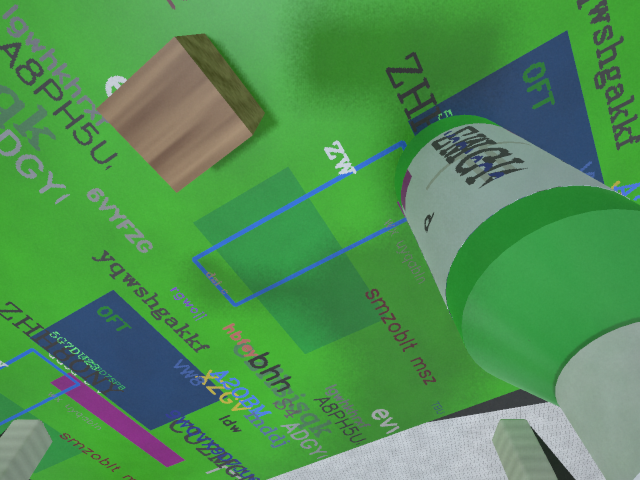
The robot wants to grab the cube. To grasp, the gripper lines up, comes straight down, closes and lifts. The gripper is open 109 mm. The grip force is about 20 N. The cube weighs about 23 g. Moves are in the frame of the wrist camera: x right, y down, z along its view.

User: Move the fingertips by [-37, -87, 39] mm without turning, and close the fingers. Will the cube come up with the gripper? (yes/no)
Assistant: yes

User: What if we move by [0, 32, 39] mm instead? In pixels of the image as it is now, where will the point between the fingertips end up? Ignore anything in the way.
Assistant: [286, 466]

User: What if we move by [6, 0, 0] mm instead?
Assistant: [297, 429]
